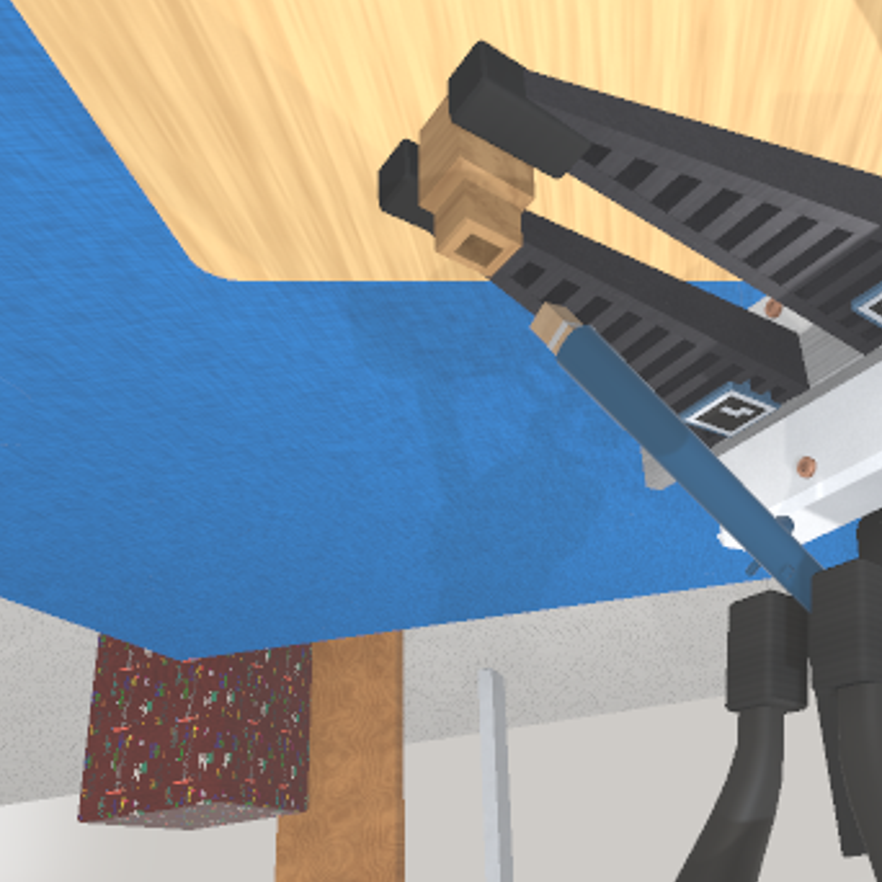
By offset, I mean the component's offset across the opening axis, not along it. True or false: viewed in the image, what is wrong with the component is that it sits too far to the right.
True
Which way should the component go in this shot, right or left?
It should go left.
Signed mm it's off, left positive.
-8.5 mm
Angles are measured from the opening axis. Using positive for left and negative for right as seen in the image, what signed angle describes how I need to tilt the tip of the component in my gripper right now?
-35°
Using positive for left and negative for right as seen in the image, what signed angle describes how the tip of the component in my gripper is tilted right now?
35°
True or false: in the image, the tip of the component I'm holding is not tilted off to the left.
False
